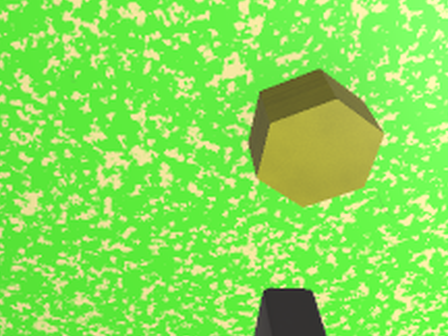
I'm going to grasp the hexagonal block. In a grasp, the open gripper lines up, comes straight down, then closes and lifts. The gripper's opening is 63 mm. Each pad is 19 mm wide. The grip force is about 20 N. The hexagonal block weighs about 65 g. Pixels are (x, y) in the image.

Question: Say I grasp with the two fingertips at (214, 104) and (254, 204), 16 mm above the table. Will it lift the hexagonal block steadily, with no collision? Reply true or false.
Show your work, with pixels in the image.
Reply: Way in: clear.
The fingers overlap it by 15 mm from their tips.
They only catch its edge, so the first finger pushes it aside.
Answer: false
